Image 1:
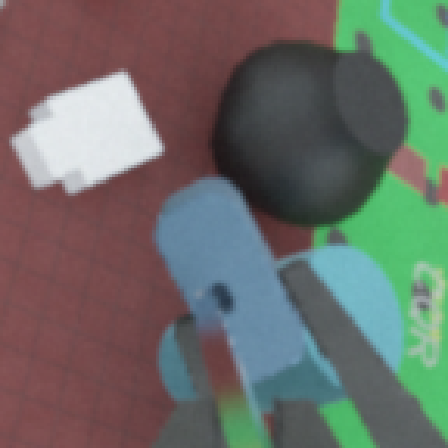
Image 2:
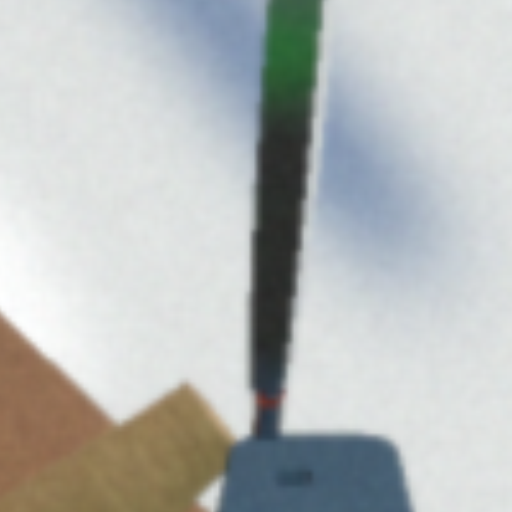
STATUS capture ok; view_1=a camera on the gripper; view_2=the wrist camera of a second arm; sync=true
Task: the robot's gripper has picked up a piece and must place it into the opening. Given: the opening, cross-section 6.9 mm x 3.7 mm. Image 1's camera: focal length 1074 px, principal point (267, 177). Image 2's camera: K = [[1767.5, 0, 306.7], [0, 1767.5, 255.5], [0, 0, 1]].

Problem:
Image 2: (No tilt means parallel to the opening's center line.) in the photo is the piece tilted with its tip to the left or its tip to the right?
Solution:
left
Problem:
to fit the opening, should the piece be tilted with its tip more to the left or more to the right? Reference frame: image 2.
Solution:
right
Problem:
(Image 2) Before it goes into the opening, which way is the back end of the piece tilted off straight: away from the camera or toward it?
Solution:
The back end is tilted 10° toward the camera.
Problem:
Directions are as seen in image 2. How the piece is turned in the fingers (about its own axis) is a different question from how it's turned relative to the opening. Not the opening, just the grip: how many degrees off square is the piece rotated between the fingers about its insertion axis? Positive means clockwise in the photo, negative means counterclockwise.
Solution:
-21°
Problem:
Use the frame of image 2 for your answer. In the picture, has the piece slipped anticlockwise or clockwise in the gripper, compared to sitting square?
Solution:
anticlockwise
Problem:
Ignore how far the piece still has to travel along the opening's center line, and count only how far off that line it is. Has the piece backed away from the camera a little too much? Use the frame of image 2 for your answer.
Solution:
Yes
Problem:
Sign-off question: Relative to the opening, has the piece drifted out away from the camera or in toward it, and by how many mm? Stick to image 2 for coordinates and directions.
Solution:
Out away from the camera, 2.1 mm
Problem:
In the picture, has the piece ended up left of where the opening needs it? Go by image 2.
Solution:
Yes
